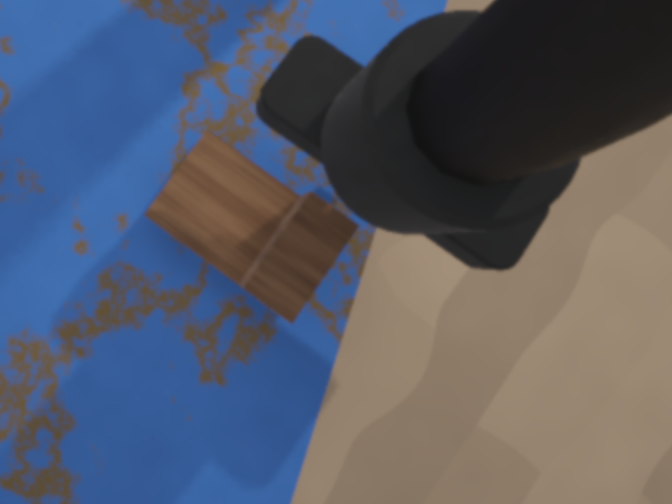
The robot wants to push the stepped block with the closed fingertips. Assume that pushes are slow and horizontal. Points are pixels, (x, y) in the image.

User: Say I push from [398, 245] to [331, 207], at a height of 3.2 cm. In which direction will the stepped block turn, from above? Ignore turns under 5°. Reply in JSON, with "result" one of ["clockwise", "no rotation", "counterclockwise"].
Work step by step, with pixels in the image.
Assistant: In the image, it goes mostly left.
The center of mass is at [268, 237].
The push's line passes above the center of mass.
Pushing left, above the center of mass, turns it counterclockwise.
Answer: {"result": "counterclockwise"}
